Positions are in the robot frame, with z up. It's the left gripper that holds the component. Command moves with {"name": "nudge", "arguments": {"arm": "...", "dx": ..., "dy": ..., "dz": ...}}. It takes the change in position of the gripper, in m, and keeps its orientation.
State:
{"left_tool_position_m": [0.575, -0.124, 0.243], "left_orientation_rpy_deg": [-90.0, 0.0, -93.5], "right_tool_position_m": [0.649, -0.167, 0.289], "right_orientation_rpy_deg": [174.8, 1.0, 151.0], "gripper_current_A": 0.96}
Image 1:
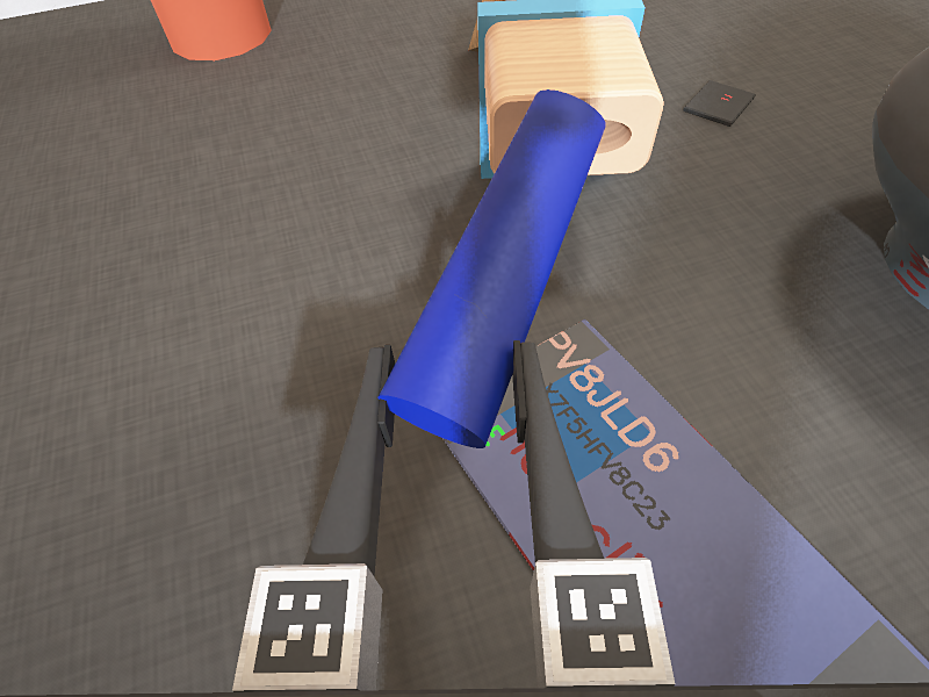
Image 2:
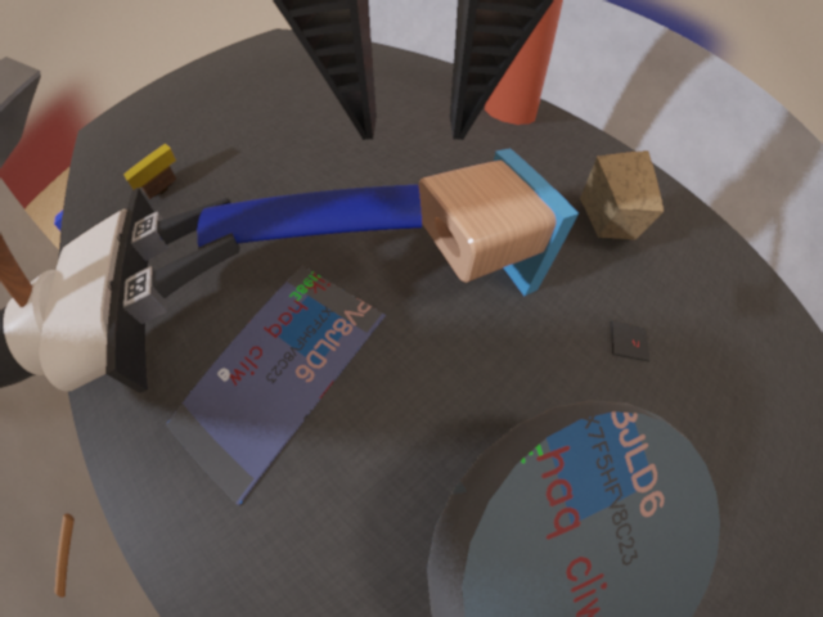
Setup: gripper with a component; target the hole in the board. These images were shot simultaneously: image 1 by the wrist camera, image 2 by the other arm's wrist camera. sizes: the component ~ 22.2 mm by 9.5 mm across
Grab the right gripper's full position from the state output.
[0.649, -0.167, 0.289]

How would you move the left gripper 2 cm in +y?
{"name": "nudge", "arguments": {"arm": "left", "dx": 0.000, "dy": 0.020, "dz": 0.000}}
